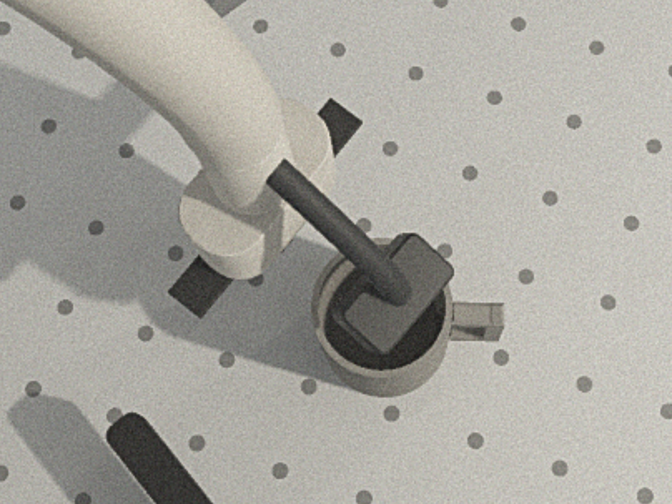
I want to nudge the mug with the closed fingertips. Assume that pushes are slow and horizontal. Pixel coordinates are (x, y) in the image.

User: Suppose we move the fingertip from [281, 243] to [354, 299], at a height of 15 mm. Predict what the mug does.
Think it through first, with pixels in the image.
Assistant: In the image, it goes mostly right.
The center of mass is at [395, 323]. Projected to the push's height, it's at [395, 330].
The push's line passes through the center of mass.
Pushing right, through the center of mass, slides it with almost no turn.
Answer: It slides along with almost no turn.
